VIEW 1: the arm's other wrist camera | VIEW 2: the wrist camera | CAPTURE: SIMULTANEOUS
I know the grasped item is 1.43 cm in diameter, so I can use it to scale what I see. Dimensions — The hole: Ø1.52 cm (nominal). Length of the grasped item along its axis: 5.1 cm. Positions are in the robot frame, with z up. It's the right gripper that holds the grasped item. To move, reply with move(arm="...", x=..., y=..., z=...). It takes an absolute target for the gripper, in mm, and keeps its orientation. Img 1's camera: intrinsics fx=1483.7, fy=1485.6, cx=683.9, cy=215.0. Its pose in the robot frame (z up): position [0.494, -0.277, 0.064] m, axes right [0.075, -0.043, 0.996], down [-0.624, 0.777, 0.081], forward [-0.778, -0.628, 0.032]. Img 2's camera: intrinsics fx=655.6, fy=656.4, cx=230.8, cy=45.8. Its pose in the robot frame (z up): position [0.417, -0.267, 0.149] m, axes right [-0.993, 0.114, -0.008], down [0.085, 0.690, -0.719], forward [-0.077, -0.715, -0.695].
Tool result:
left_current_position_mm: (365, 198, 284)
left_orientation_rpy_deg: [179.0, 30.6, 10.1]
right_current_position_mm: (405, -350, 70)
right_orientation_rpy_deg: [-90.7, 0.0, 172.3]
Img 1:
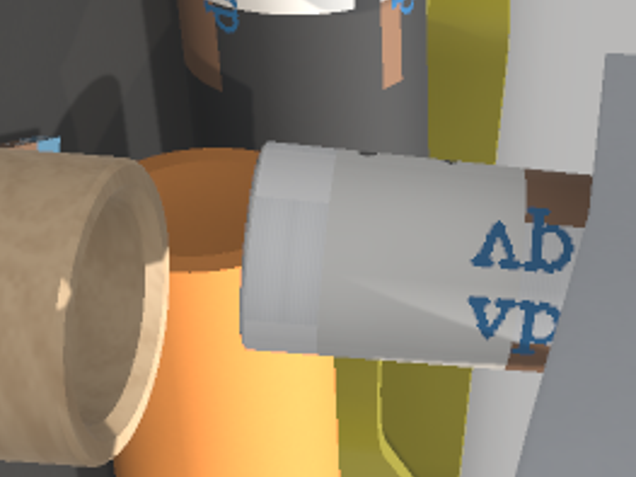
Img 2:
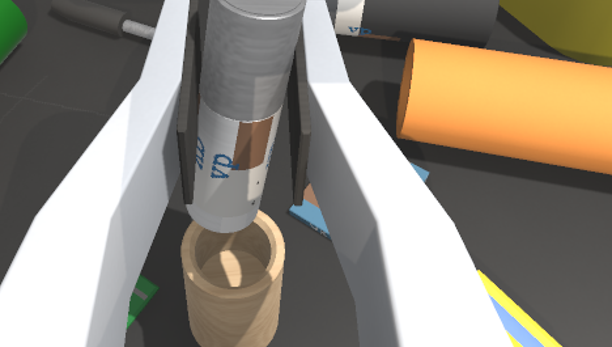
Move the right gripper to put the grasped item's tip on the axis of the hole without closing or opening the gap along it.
move(arm="right", x=404, y=-345, z=70)

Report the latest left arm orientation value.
[179.0, 30.6, 10.1]
